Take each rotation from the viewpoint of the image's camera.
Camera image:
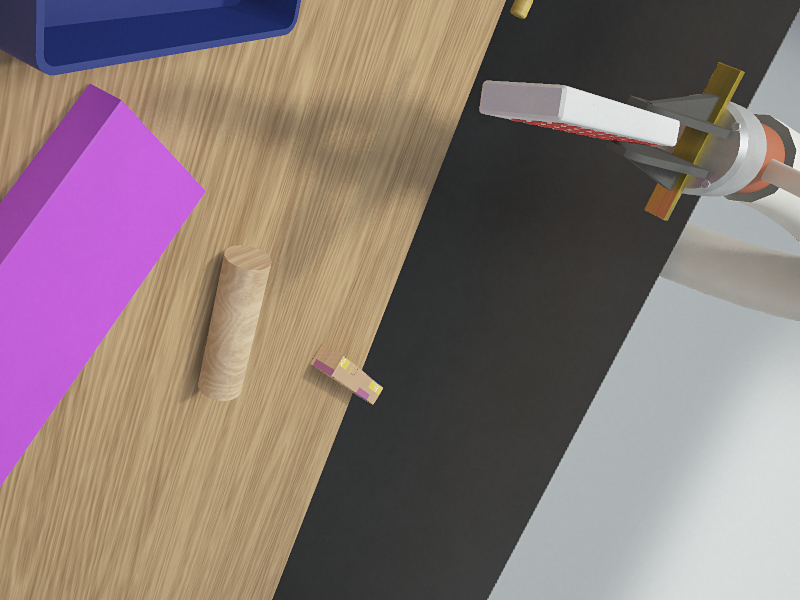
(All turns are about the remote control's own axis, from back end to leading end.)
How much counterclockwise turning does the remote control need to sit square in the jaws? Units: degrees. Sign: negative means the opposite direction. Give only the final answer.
-17
